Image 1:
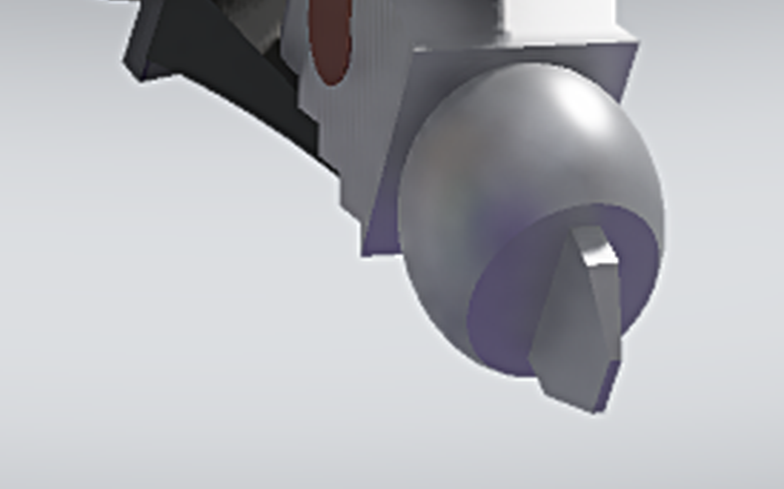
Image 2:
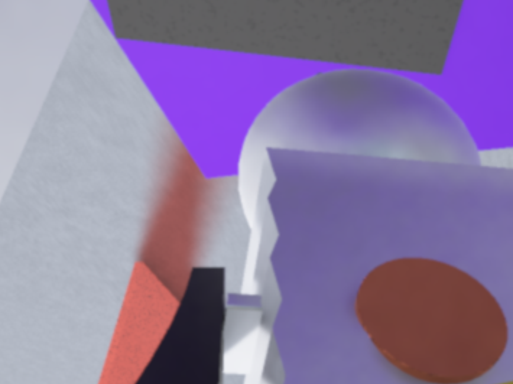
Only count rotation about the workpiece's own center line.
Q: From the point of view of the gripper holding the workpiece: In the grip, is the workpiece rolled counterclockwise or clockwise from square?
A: clockwise
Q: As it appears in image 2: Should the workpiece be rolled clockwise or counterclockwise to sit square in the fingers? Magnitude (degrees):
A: counterclockwise, 6°
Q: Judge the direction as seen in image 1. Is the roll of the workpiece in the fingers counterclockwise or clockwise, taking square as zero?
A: counterclockwise
